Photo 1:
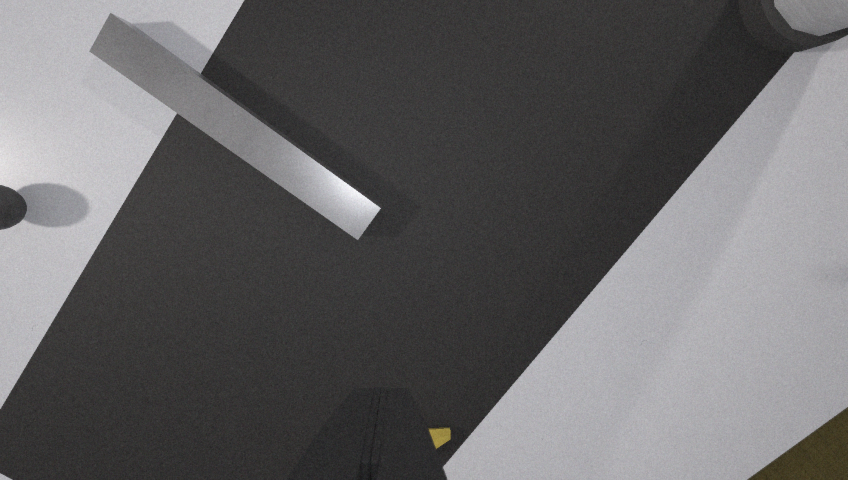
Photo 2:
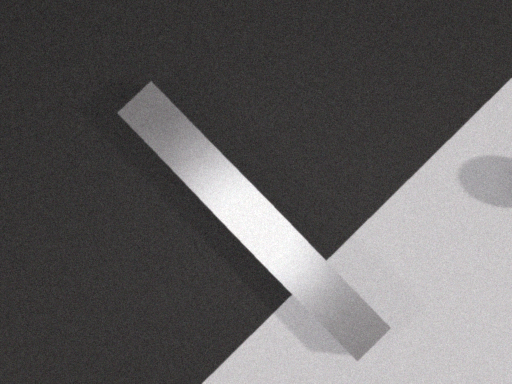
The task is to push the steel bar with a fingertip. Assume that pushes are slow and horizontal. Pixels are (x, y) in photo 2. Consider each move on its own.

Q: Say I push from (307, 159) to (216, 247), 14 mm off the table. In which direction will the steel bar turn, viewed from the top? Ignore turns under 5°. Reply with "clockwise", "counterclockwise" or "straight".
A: counterclockwise

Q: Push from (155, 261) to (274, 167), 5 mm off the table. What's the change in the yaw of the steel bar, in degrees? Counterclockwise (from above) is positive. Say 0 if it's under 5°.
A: -29

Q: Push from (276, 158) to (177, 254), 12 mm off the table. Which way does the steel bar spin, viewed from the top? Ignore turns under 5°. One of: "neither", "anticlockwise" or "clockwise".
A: anticlockwise

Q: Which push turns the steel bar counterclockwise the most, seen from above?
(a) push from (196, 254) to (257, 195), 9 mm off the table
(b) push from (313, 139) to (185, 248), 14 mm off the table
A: (b)

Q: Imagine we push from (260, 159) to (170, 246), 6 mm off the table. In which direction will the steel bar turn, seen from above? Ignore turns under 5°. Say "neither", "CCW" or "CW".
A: CCW
